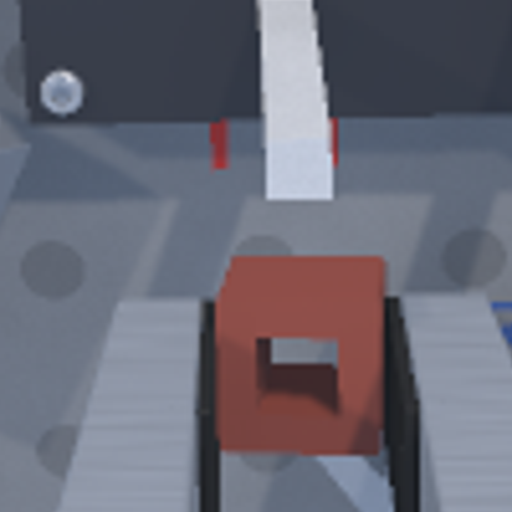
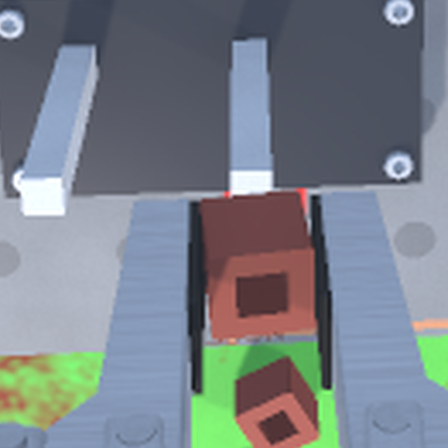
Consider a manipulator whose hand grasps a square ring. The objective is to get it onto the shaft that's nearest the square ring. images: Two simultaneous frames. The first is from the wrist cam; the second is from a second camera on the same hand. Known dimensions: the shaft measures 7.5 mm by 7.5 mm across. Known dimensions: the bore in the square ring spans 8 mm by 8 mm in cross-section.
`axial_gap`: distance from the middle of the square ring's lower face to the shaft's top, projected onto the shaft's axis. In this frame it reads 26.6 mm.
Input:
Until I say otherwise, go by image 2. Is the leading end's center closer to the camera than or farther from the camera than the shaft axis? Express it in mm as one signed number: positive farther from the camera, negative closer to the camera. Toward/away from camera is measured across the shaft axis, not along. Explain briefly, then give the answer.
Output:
Image 2: leading end at (250, 232), shaft at (251, 189)
Image 1: leading end at (309, 328), shaft at (299, 169)
Let g be the gap along the axis, d the offset away from image 2's camera, and s the offset to the right in image 2
s ≈ -0.2 mm
In image 2 it looks 6.9 mm out along the axis: 0.5 g + 0.87 d = 6.9
In image 1 it looks 16.7 mm out along the axis: 0.37 g - 0.92 d - 0.09 s = 16.7
Solving: g = 26.7 mm, d = -7.4 mm
Answer: -7.4

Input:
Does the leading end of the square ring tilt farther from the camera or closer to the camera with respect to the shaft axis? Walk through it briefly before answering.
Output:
Leading end at (250, 232)
10 mm back along its center line: (258, 274)
If it were straight, that would be at (251, 267)
The difference has a component of 7.3 px farther from the camera
At about 5.55 px/mm, that's 7.3 / 5.55 = 1.3 mm
Its rear end leans asin(1.3 / 10) = 7° that way, so its leading end points closer to the camera
Answer: Closer

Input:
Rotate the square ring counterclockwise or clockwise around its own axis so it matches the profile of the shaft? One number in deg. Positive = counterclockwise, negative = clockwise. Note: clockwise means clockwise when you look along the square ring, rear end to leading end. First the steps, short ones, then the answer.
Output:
Across its leading end, its midline runs from (200, 238) to (300, 227)
Matched to the shaft, that would run from (200, 238) to (300, 227)
So it's rolled about 0°
Answer: 0

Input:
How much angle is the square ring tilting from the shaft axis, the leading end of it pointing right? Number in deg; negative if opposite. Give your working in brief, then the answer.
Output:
Leading end at (250, 232)
10 mm back along its center line: (258, 274)
If it were straight, that would be at (251, 267)
The difference has a component of 7.4 px right
At about 6.48 px/mm, that's 7.4 / 6.48 = 1.1 mm
Its rear end leans asin(1.1 / 10) = 6° that way, so its leading end points left
Answer: -6
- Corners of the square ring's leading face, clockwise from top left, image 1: (231, 254), (386, 255), (386, 401), (234, 398)
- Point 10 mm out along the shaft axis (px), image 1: (302, 202)
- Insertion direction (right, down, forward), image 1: [0.01, -0.41, 0.91]
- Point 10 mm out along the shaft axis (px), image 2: (252, 218)
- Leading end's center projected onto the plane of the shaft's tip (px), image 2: (249, 153)
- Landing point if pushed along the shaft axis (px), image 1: (300, 227)

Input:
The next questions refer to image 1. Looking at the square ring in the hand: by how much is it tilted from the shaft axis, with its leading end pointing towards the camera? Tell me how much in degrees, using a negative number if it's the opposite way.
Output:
-8

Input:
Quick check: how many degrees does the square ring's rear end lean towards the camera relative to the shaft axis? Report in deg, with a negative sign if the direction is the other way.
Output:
8
